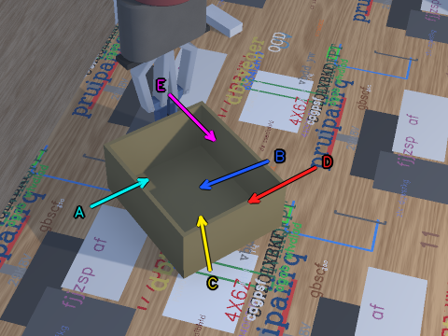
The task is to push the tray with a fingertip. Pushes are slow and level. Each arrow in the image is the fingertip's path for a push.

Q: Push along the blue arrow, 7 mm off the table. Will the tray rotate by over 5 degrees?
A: Yes
